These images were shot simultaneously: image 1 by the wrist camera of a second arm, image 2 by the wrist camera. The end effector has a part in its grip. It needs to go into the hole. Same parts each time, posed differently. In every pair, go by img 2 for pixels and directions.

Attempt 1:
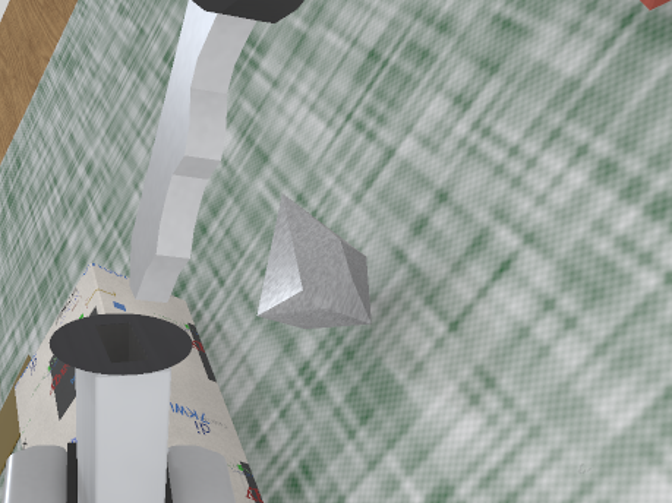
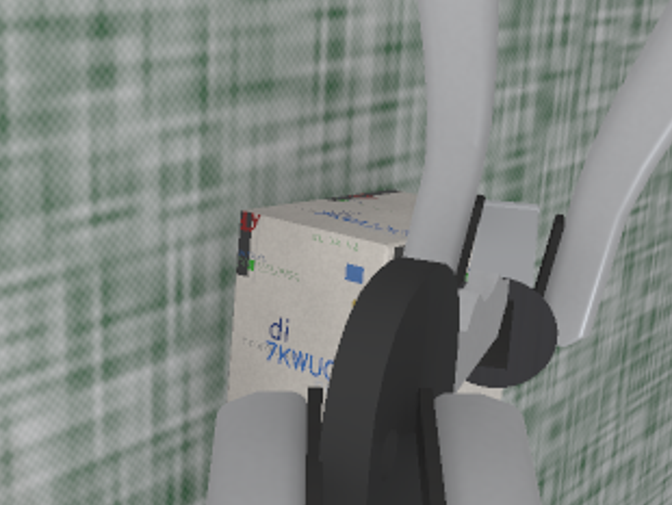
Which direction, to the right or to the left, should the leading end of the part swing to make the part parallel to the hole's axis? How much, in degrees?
11° left

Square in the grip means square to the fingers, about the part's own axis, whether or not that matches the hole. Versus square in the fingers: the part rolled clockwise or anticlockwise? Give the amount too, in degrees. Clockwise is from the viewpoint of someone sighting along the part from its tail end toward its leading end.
2° clockwise

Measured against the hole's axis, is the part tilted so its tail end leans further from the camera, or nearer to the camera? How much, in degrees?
6° nearer

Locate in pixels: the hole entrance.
(494, 333)

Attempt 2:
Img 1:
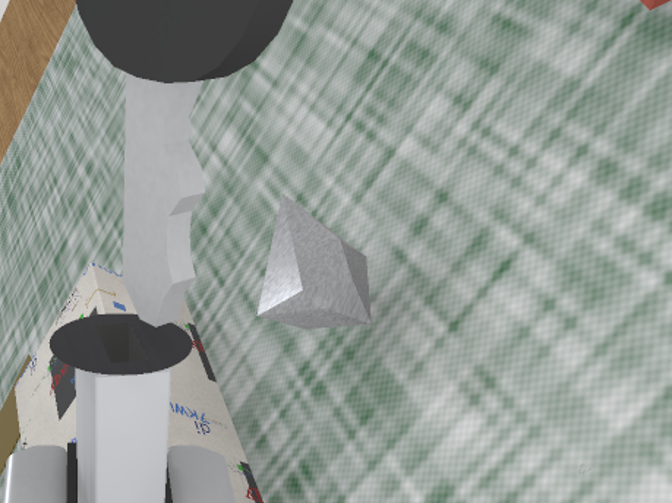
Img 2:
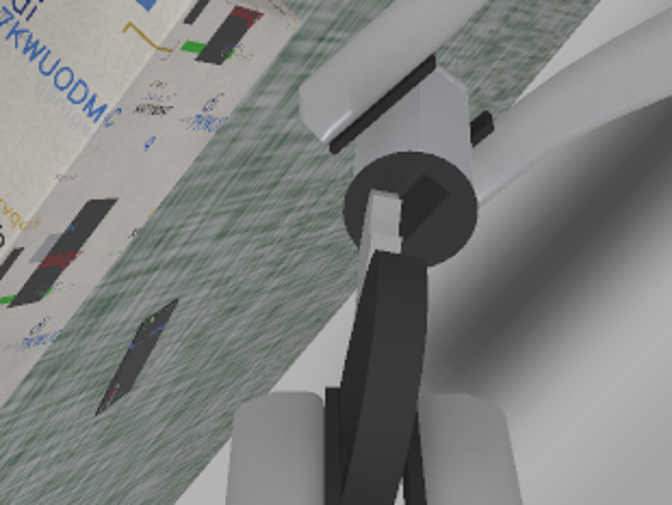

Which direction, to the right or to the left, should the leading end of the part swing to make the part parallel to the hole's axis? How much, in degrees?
0°

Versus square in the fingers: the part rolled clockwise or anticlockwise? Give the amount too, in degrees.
10° clockwise

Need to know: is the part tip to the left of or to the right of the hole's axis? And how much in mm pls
3 mm left

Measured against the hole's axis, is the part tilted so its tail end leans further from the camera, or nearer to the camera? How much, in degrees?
0°

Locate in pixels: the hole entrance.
(410, 212)

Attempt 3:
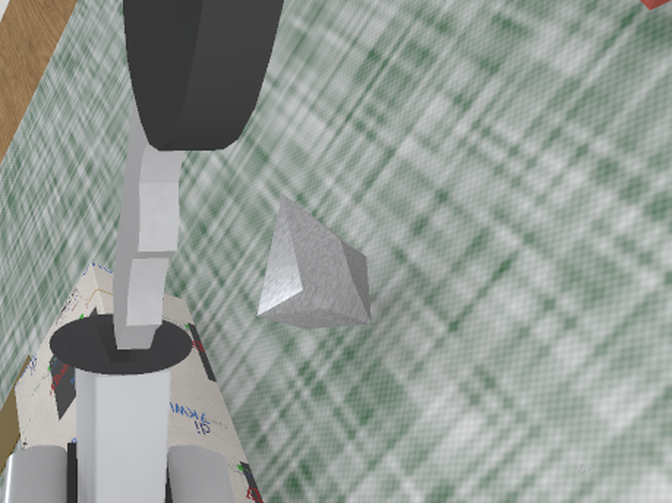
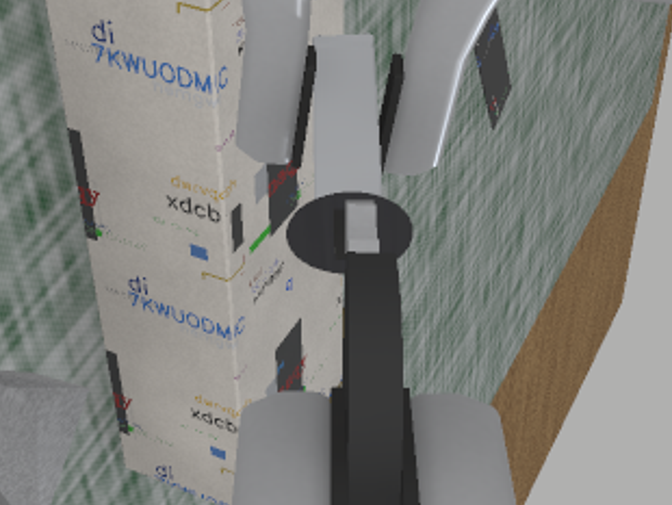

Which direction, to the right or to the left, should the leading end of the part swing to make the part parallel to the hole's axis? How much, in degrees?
0°

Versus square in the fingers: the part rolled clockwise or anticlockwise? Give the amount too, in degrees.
0°

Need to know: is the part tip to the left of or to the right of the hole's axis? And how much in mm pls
1 mm right

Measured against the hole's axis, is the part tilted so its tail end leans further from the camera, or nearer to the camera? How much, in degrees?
21° nearer

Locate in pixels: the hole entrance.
(349, 234)

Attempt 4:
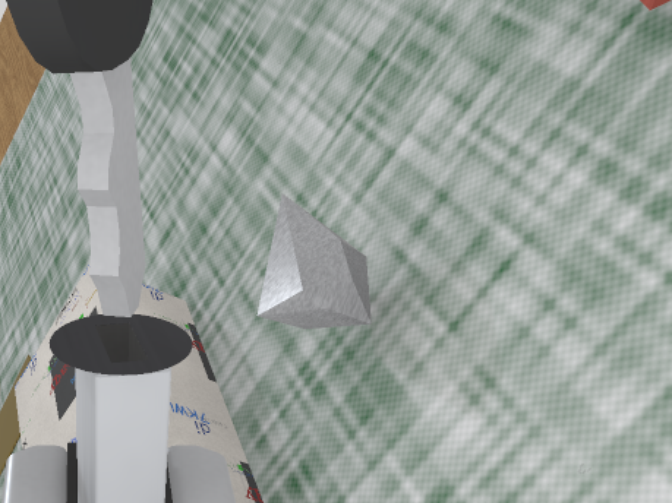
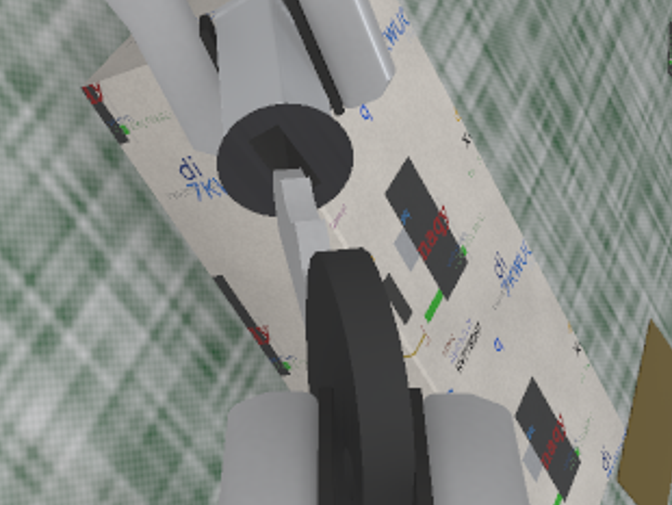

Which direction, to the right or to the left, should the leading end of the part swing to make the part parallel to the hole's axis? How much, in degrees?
5° right

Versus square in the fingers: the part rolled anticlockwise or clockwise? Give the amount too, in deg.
0°

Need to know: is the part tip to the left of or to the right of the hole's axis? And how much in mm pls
0 mm

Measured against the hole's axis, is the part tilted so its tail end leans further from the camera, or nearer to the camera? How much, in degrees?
3° nearer

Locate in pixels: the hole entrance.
(285, 162)
